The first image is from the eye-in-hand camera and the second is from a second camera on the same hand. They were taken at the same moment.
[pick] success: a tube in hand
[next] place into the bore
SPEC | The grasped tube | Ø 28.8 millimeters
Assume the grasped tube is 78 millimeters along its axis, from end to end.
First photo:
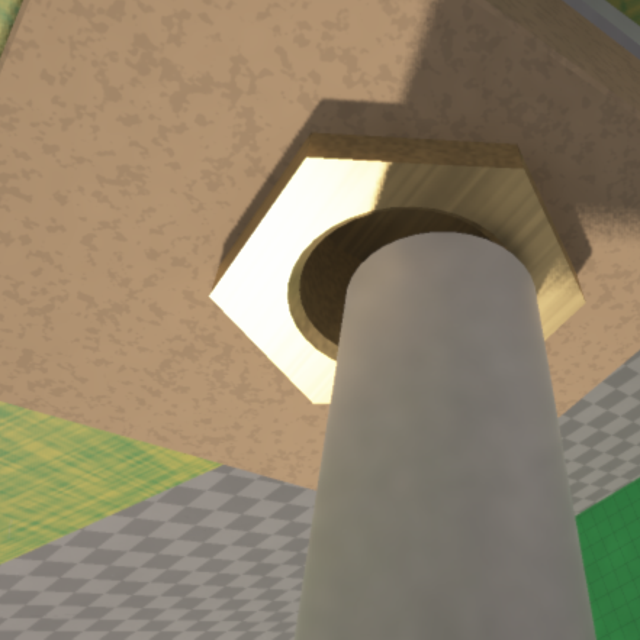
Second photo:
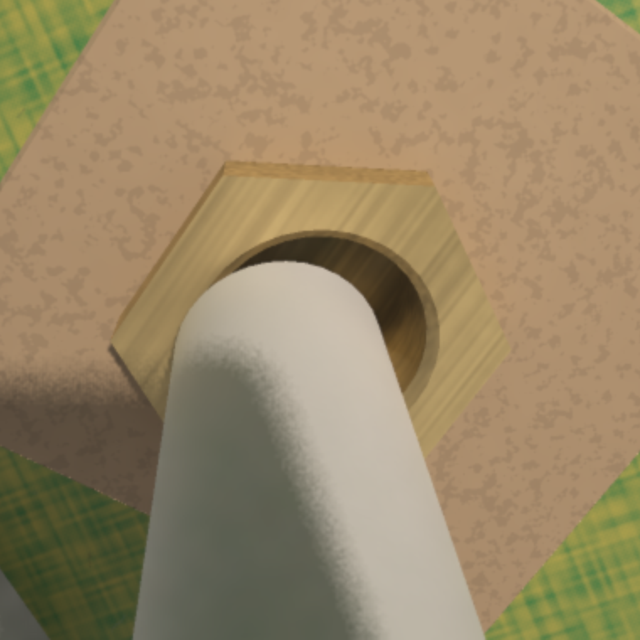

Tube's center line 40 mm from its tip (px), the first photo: [445, 578]
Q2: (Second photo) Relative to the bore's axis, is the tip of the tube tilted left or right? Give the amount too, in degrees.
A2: Left, 3°
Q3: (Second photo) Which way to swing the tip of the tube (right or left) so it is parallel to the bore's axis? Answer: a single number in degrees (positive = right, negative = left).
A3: 3
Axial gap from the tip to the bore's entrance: 2.0 mm
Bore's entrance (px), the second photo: [317, 345]
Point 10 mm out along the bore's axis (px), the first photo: [407, 349]
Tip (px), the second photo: [279, 356]
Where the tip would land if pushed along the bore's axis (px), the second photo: [279, 348]
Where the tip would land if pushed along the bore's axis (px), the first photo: [441, 297]
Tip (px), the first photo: [442, 306]
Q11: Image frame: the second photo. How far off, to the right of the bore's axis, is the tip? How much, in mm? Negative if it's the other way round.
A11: -5.4
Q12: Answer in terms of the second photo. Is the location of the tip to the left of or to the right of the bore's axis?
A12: Left
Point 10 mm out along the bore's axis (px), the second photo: [321, 385]
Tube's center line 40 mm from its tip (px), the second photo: [302, 592]
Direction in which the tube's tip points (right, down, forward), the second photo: [-0.16, -0.27, 0.95]
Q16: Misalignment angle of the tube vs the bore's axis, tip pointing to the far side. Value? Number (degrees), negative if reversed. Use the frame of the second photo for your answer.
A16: 0
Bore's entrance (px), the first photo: [406, 299]
